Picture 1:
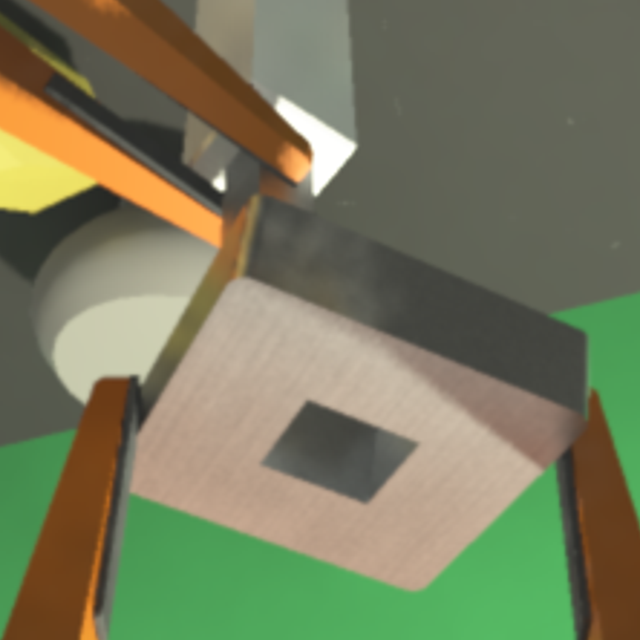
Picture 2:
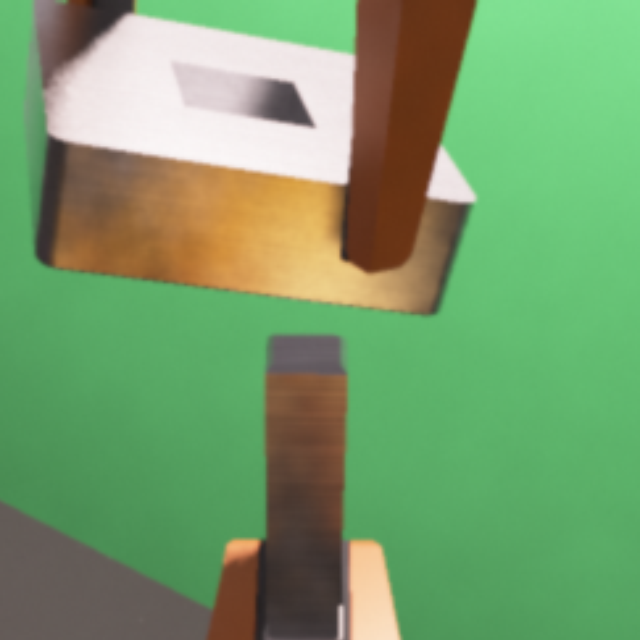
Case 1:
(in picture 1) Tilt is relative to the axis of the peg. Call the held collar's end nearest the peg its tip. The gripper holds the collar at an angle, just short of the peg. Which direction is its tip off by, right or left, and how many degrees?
Right, 8 degrees

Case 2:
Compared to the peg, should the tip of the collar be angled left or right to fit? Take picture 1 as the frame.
Left.

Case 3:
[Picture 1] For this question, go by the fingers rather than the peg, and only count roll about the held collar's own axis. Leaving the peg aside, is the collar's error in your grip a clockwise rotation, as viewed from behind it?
Yes

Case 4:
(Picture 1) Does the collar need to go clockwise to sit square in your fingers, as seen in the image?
No

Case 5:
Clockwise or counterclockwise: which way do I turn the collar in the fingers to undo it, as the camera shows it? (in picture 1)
counterclockwise

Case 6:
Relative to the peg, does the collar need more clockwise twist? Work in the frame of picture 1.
Yes.

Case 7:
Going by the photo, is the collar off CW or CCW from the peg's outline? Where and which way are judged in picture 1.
It's off 11° CCW.

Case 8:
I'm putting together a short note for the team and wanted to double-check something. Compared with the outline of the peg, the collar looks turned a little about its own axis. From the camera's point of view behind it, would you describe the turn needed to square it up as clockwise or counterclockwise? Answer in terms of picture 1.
Clockwise

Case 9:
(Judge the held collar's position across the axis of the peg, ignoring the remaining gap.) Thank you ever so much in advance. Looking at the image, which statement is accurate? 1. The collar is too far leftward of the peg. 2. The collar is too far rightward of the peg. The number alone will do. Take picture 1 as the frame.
2

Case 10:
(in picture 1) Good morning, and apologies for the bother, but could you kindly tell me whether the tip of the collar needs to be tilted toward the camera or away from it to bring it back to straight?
Away

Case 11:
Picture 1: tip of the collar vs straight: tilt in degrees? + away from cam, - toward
-9°

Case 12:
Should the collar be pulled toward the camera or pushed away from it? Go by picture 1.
pushed

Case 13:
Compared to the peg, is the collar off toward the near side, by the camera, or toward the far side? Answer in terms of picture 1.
Toward the near side, 4 mm.

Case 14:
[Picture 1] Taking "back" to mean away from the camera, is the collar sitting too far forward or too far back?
too far forward
